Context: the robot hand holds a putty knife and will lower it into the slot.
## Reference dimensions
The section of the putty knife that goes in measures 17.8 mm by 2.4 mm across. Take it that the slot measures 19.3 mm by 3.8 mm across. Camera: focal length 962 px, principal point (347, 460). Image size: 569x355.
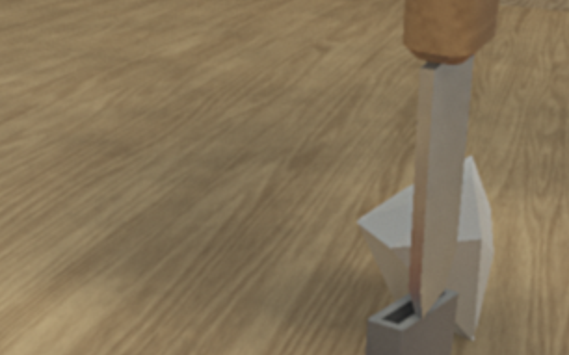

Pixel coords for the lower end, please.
(430, 303)

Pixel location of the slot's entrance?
(414, 305)

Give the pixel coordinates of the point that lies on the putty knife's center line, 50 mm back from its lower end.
(450, 31)

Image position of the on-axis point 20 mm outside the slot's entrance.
(424, 203)

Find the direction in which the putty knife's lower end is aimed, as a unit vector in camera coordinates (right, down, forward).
[0.00, 0.74, 0.67]

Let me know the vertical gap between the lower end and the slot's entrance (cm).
0.11 cm

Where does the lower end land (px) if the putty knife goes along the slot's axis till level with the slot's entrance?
(430, 308)

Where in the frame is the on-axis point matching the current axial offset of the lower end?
(415, 300)

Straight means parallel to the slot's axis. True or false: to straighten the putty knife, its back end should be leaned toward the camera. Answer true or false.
false

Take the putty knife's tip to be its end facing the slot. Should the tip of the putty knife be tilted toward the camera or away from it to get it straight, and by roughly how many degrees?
Toward the camera, 10°

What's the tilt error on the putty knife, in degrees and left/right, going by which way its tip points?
2° right

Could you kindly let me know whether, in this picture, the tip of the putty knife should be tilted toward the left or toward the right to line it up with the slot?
The tip should be tilted toward the left.

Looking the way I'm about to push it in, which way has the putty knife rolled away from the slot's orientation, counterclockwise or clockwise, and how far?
Counterclockwise, 6°.

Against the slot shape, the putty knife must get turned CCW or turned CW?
CW

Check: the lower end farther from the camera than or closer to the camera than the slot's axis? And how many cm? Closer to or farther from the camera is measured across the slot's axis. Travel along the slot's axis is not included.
closer, 0.08 cm

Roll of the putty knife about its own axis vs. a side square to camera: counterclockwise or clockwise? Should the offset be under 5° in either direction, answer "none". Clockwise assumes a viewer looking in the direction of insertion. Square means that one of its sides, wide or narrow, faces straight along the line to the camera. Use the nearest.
clockwise
